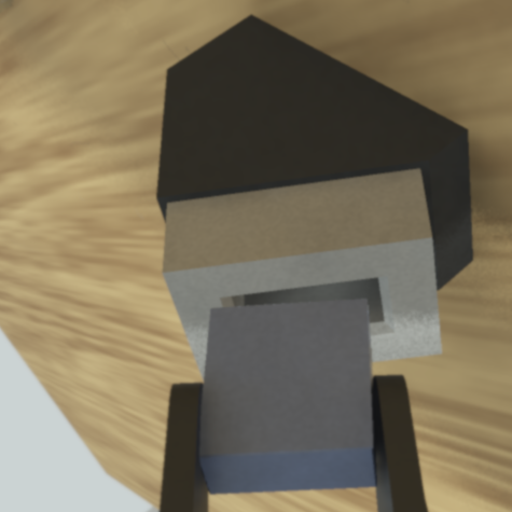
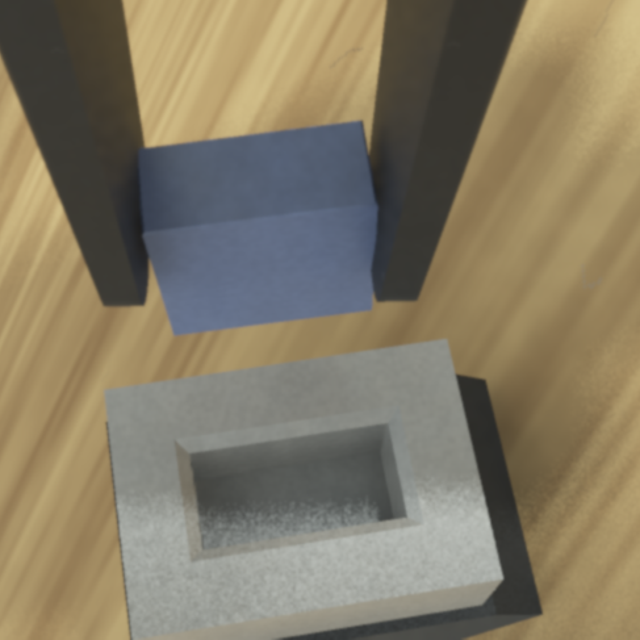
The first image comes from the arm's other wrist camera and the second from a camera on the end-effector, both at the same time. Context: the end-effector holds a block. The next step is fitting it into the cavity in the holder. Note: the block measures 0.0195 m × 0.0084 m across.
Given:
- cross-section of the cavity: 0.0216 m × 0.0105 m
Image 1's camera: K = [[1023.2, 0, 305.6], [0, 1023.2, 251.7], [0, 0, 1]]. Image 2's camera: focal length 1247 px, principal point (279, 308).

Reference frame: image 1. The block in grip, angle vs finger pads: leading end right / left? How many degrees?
right, 3 degrees
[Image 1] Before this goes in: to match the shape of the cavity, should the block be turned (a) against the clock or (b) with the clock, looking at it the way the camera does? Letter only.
a
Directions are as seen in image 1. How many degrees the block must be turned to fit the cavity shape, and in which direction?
2° counterclockwise
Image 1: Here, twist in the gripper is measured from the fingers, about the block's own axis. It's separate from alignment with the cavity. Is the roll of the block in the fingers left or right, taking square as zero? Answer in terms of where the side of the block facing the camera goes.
left
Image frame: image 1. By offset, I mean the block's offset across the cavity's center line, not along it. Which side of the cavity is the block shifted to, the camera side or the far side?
The camera side, 16.1 mm.
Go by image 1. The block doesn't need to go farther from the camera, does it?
Yes, it does.
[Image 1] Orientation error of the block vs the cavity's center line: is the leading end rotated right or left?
right
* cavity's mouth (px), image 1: (309, 315)
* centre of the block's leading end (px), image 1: (292, 323)
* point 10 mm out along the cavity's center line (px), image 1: (312, 370)
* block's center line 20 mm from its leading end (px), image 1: (288, 460)
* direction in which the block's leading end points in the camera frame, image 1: [0.01, -0.73, 0.68]
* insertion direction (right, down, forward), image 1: [-0.04, -0.73, 0.68]
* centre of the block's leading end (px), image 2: (268, 285)
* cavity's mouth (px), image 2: (297, 481)
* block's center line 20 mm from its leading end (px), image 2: (255, 184)
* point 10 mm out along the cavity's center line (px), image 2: (299, 452)
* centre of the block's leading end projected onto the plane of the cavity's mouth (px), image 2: (268, 340)
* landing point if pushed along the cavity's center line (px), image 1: (288, 241)
